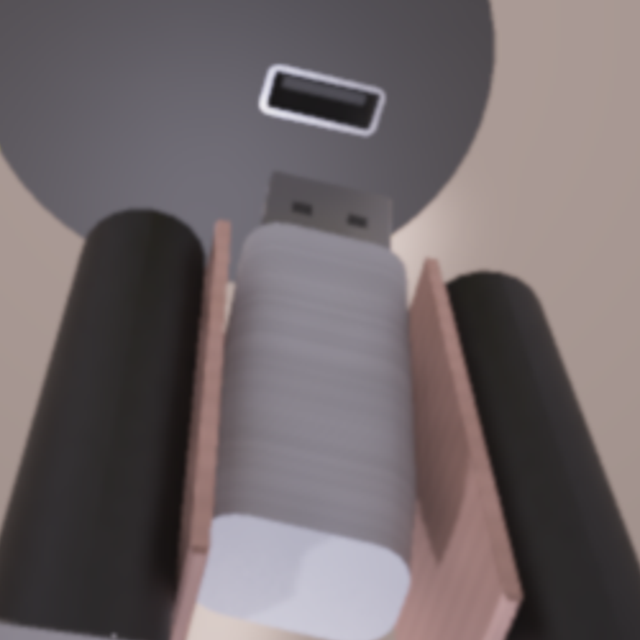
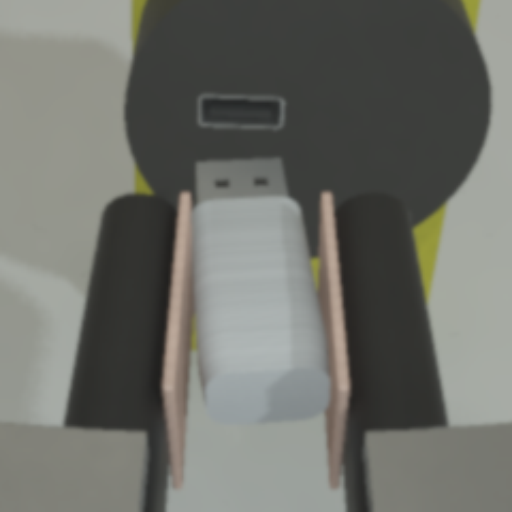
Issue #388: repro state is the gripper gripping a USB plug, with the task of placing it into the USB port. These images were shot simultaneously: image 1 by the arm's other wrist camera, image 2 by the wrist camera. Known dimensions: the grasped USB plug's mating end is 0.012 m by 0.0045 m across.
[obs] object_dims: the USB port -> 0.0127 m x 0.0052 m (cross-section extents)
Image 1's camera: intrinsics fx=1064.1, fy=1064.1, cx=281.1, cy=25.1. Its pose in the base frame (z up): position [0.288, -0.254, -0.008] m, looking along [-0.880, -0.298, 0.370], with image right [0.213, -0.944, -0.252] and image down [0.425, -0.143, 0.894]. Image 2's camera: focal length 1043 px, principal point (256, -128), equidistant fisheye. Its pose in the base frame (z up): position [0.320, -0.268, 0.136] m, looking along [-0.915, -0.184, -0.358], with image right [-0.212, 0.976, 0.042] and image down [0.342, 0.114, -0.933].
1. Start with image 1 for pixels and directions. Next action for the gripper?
Swing the USB plug's back end 5° right, pivoting on its tip. Roll it 2° clockwise, as seen from its back end. Shift the USB plug 1 mm right and 2 mm towards the camera. Then slide it straight in.
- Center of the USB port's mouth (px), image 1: (322, 100)
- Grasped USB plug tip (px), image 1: (327, 201)
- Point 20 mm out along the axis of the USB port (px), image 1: (331, 193)
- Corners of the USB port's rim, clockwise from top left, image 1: (274, 68), (382, 93), (369, 132), (263, 108)
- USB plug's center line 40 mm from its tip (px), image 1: (299, 539)
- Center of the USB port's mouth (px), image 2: (240, 111)
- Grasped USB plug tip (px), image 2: (238, 172)
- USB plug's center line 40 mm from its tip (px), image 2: (265, 377)
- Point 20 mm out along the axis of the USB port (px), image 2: (239, 190)
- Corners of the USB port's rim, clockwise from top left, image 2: (200, 96), (282, 99), (280, 126), (200, 123)
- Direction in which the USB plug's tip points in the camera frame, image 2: [-0.09, -0.33, 0.94]
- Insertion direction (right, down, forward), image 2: [0.00, -0.36, 0.93]
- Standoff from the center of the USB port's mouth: 18 mm
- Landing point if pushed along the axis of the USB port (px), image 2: (240, 101)
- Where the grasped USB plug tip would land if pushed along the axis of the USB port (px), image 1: (319, 116)
